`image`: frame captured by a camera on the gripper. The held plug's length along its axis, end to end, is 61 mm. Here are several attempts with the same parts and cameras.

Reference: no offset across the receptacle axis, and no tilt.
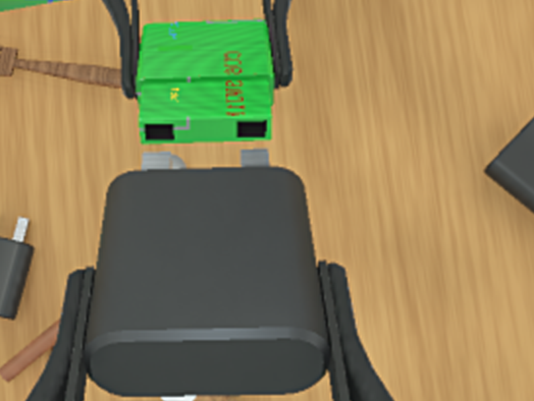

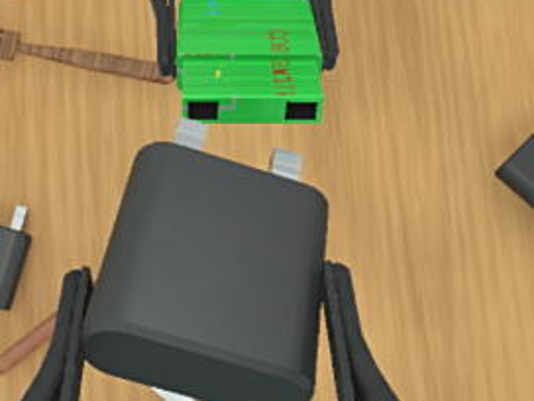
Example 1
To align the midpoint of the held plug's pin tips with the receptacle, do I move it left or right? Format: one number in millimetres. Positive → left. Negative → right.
-3
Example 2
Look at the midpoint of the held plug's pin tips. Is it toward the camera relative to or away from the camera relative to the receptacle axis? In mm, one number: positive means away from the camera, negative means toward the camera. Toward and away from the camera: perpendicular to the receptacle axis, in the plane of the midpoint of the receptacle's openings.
+4
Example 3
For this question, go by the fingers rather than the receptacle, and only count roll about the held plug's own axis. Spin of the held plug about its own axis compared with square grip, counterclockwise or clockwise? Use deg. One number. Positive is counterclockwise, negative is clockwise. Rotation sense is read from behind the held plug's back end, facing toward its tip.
-17
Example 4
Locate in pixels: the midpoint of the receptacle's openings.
(251, 110)

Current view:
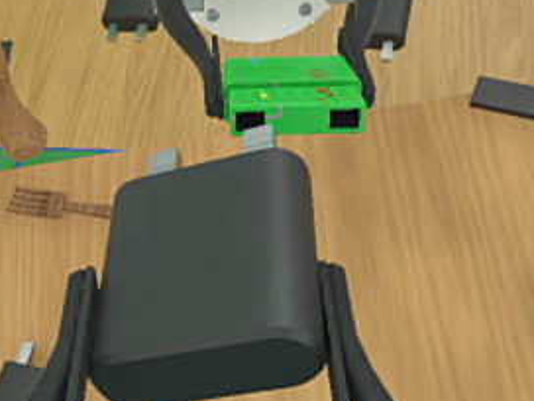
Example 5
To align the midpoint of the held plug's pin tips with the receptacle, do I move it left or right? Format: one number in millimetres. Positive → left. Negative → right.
-20
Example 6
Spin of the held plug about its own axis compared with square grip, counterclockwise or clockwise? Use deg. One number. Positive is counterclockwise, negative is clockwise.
+17
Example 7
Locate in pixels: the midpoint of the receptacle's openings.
(297, 120)

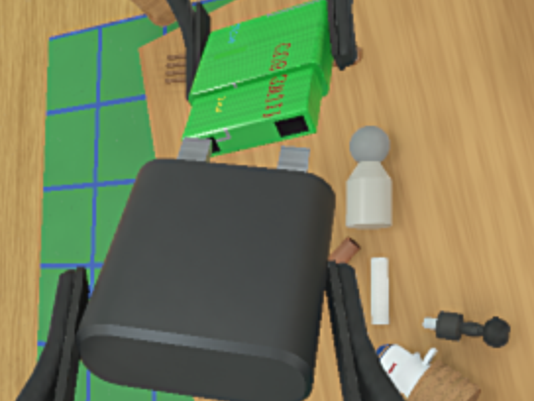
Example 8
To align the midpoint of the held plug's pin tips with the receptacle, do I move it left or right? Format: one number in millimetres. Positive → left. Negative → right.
+1
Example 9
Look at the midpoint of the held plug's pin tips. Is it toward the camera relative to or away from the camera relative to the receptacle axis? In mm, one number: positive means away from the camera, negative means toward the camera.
-2
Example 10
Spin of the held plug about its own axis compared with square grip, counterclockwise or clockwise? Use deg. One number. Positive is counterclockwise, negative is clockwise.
0
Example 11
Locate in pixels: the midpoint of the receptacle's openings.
(246, 136)
